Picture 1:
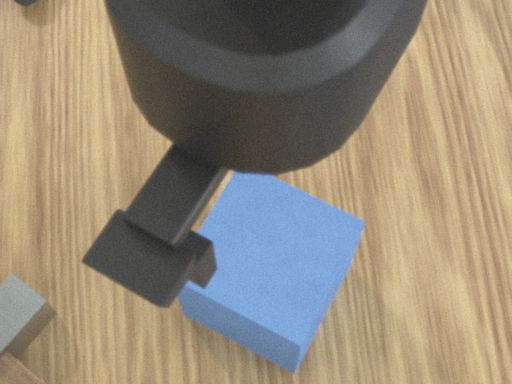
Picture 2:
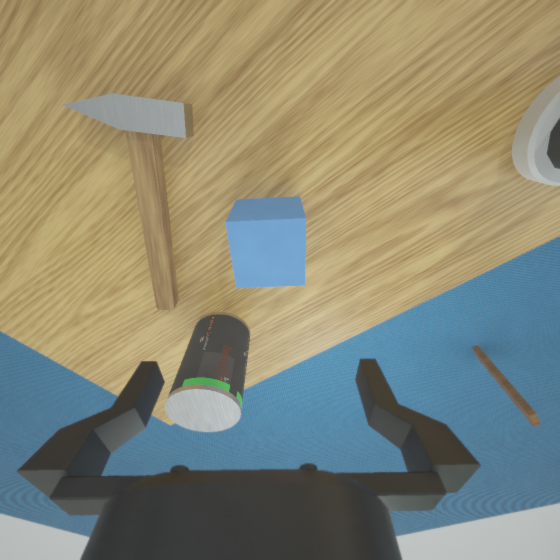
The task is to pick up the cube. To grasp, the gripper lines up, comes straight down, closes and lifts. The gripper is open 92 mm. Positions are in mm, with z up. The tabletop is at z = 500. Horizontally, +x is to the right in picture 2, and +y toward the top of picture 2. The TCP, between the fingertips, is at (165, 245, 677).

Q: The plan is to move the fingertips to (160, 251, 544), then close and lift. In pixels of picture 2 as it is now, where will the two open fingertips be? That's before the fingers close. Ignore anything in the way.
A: (210, 241) and (314, 240)

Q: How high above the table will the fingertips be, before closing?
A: 44 mm

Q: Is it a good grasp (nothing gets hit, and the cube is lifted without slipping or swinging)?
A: Yes.
